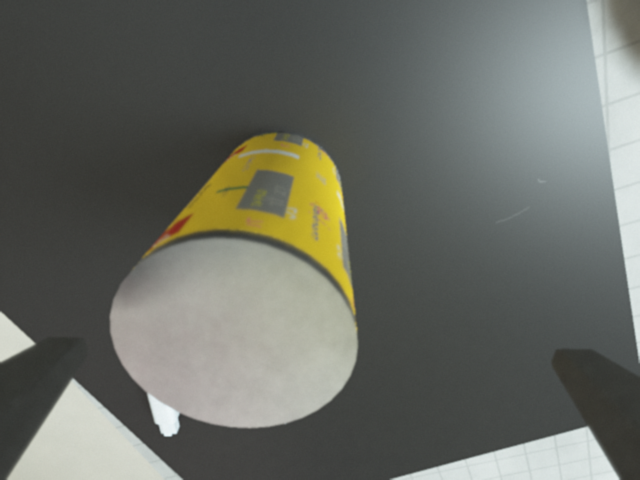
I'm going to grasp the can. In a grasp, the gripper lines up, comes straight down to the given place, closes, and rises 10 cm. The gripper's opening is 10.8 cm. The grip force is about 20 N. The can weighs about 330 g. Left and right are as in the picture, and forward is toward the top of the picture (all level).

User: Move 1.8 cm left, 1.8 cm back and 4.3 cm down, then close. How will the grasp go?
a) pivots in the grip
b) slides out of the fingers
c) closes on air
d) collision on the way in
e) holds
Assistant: e

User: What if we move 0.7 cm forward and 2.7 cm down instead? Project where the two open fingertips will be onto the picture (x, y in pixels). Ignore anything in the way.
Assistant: [132, 260] and [510, 269]

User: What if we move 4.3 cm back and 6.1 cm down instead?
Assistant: [195, 322] and [448, 327]

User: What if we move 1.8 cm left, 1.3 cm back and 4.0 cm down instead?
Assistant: [112, 290] and [427, 297]

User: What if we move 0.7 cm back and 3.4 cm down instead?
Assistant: [152, 287] and [490, 295]

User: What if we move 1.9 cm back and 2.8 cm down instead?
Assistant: [152, 327] and [490, 335]

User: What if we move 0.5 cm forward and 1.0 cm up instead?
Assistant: [49, 360] and [585, 372]

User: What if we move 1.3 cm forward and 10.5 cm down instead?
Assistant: [206, 164] and [439, 169]
